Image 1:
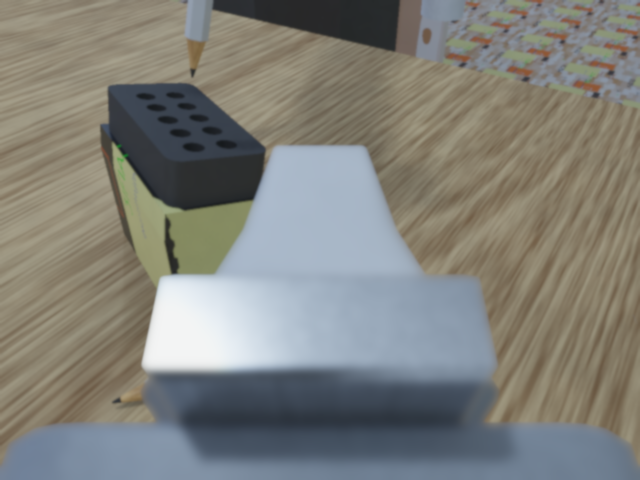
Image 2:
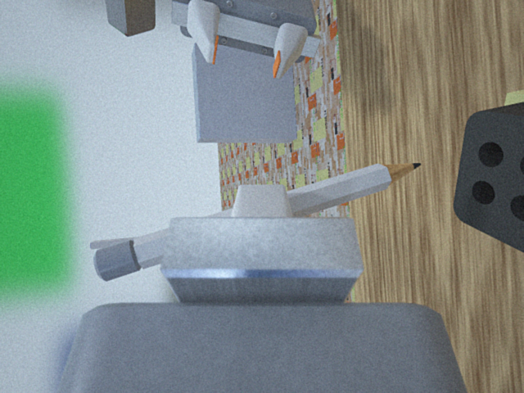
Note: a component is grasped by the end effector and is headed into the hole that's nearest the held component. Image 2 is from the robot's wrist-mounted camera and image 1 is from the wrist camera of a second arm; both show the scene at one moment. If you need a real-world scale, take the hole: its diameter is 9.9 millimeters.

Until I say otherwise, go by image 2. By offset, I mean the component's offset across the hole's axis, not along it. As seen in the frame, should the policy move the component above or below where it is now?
Below

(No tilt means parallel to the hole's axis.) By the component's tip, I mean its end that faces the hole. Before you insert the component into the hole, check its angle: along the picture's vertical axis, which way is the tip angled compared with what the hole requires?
Up

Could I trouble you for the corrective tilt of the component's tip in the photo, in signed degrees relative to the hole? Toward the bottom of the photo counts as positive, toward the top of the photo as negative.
+3°

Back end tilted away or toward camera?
away
